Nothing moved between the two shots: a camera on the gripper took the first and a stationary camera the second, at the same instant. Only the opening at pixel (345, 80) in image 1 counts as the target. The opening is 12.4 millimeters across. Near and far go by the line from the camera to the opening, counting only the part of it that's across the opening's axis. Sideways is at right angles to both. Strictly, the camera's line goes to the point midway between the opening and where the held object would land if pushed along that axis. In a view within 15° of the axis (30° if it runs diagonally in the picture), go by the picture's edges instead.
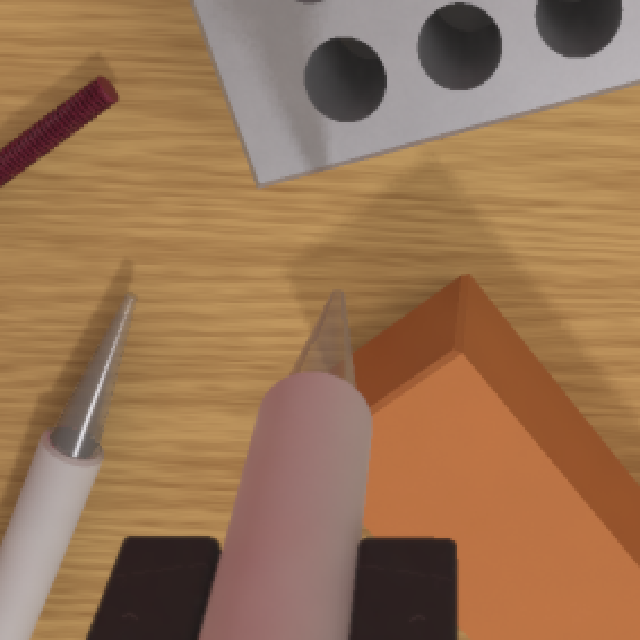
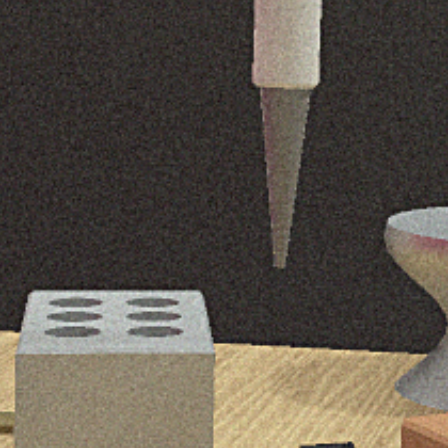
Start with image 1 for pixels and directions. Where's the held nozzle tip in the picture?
[337, 296]
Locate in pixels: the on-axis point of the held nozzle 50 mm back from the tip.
[308, 461]
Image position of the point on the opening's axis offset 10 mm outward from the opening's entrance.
[337, 98]
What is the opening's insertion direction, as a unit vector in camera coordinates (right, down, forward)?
[0.07, -0.55, 0.83]
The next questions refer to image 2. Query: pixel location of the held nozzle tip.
[279, 266]
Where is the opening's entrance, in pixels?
[155, 331]
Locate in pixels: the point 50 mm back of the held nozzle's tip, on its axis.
[287, 40]
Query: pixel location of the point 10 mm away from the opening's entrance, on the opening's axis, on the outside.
[156, 286]
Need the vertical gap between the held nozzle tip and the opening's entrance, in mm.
15.9 mm
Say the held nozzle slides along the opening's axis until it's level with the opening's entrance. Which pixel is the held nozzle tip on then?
[277, 337]
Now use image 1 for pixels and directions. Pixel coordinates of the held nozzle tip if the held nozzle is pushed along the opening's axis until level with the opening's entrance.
[349, 257]
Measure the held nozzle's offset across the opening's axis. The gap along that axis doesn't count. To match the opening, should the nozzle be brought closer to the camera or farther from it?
Closer
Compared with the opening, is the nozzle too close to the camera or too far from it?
Too far
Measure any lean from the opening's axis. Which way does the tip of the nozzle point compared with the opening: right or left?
Left
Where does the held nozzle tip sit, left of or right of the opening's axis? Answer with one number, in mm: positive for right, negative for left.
9.7
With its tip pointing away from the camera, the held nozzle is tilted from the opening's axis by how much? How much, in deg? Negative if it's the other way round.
1.2
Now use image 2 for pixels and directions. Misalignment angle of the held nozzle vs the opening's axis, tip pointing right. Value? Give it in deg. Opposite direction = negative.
-0.5
